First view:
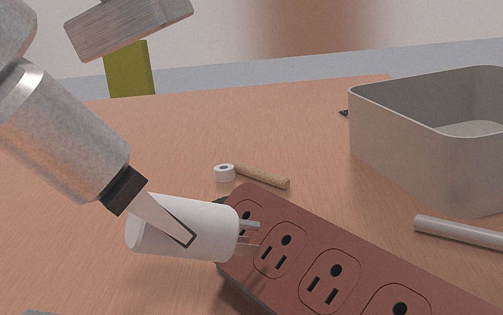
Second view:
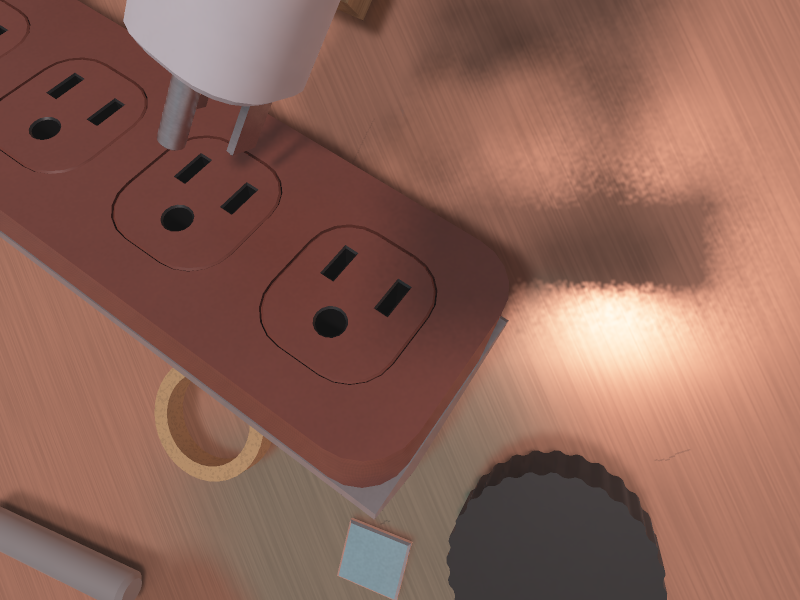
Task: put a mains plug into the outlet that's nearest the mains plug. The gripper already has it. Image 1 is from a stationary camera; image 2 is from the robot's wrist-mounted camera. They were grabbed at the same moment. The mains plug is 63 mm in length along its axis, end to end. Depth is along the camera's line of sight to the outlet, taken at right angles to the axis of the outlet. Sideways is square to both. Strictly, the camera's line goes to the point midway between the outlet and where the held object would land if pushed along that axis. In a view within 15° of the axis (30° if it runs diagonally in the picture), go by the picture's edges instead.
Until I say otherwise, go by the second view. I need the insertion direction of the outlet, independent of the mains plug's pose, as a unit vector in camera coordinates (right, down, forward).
[-0.06, 0.47, 0.88]
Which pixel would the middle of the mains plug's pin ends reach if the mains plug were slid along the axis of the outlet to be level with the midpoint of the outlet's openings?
[214, 192]
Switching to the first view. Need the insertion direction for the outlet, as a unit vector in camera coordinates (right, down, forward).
[0.58, 0.57, 0.58]
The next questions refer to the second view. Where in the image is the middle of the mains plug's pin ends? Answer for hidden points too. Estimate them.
[195, 135]
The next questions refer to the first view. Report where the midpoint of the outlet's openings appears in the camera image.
[279, 249]
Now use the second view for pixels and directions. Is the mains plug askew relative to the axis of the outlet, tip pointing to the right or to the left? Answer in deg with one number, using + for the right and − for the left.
-28
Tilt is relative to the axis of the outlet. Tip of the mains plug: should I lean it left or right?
Right.
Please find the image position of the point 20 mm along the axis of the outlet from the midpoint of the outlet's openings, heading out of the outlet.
[171, 128]
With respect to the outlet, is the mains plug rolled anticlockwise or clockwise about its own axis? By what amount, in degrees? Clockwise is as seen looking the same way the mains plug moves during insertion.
Clockwise, 1 deg
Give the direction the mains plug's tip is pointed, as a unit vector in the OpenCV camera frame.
[-0.45, 0.64, 0.63]
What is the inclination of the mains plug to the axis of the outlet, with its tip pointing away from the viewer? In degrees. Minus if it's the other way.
-6
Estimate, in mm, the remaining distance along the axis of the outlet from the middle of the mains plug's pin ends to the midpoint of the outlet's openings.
16.4 mm
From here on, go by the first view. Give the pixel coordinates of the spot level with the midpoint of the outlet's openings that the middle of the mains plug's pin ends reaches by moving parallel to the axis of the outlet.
[274, 253]
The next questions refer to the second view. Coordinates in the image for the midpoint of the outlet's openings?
[198, 199]
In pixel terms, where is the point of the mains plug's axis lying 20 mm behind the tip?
[225, 34]
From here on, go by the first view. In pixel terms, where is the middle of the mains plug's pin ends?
[255, 237]
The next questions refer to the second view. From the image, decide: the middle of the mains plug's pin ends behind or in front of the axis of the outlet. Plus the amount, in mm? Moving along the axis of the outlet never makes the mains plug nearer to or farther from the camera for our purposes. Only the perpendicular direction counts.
Behind, 0.4 mm
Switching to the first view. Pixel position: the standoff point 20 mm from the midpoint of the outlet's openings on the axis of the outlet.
[257, 230]
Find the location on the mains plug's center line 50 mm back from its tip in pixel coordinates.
[161, 224]
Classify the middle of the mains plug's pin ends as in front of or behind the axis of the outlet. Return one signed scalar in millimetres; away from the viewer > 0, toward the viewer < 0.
1.2
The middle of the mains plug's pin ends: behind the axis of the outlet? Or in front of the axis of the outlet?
Behind
